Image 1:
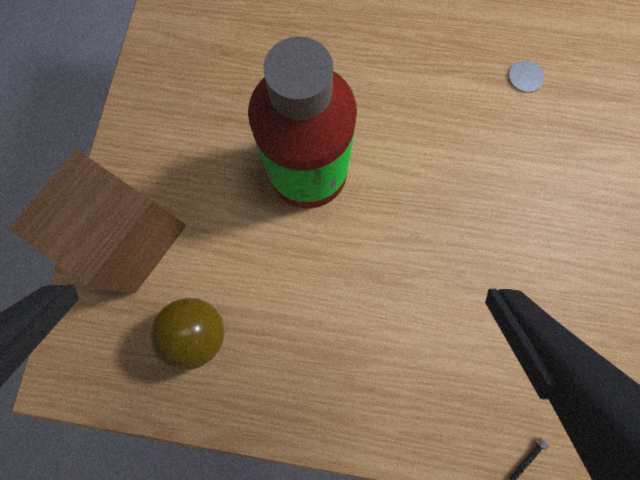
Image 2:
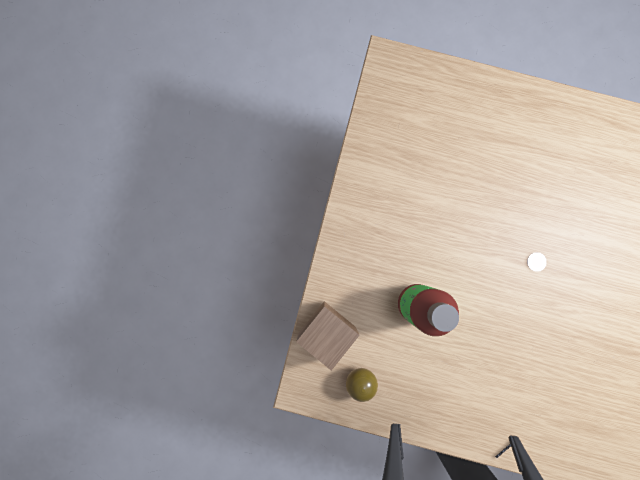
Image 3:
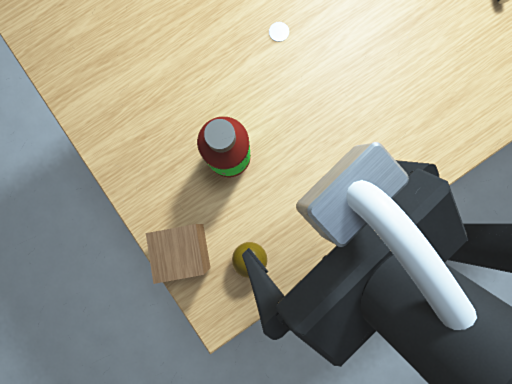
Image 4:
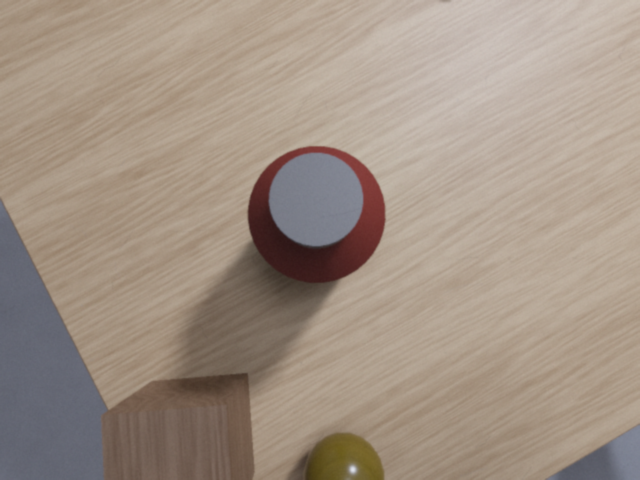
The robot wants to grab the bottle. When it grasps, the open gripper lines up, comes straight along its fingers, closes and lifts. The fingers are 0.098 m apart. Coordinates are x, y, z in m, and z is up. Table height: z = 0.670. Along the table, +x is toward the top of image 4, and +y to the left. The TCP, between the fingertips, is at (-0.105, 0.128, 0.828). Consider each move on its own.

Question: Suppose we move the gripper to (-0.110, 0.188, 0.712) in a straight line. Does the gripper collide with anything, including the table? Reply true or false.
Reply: true

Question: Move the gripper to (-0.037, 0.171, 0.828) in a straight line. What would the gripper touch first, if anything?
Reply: Nothing

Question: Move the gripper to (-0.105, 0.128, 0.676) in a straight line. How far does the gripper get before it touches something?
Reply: About 0.126 m

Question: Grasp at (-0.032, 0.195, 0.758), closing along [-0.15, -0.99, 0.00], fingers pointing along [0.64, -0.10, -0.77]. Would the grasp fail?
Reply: No.

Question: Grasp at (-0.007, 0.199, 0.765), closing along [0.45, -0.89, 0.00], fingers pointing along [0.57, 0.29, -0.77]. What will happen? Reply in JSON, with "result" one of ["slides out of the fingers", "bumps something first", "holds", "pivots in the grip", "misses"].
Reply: {"result": "slides out of the fingers"}

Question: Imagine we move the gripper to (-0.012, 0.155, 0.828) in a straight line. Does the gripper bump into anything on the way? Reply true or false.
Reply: false

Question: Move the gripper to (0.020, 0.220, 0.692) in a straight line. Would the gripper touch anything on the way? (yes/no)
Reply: yes

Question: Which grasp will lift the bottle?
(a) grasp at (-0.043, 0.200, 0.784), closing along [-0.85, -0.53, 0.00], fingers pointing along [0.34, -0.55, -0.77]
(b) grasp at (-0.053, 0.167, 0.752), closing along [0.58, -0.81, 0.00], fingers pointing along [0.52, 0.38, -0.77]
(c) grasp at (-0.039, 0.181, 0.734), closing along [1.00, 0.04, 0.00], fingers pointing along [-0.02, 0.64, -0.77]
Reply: (c)

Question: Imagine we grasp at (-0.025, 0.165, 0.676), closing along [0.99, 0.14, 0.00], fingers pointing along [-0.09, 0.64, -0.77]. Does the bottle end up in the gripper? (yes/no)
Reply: no
